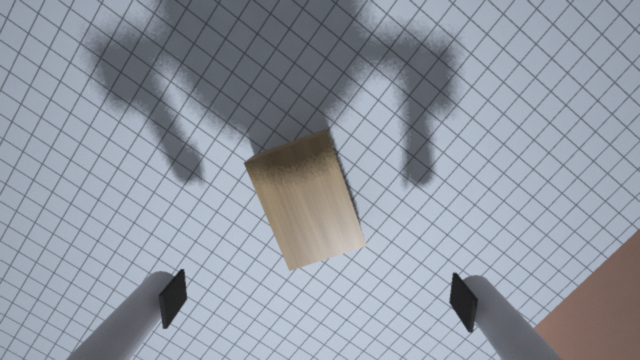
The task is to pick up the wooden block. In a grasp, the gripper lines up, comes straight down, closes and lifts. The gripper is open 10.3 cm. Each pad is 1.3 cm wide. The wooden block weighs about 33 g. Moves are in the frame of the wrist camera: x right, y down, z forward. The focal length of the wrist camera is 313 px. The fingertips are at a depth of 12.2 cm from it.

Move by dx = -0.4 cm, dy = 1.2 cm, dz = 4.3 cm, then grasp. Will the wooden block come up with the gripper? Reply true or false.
false

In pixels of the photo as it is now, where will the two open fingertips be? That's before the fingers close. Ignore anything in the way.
(213, 280) and (408, 282)
